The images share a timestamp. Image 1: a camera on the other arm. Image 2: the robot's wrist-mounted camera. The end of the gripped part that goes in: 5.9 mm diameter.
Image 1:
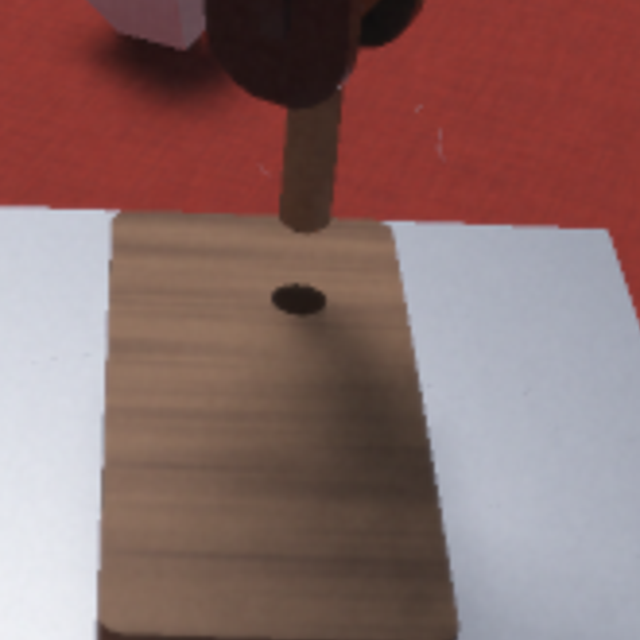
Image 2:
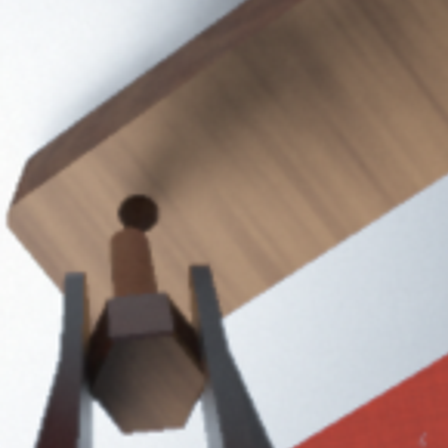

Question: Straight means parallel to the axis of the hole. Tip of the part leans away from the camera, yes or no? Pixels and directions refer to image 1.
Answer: Yes

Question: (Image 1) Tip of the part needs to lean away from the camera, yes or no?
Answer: No

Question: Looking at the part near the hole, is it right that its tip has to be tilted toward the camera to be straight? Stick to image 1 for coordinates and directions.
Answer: Yes

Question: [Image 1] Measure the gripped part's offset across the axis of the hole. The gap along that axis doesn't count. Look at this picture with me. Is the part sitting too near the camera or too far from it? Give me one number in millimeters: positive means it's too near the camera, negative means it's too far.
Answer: -1.4 mm
